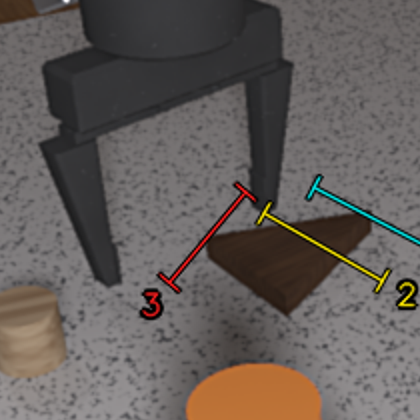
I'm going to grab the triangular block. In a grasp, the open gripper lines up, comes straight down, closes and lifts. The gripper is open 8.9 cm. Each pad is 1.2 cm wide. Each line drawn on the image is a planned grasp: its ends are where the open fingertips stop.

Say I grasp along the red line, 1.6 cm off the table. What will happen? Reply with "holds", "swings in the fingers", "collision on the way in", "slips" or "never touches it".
never touches it
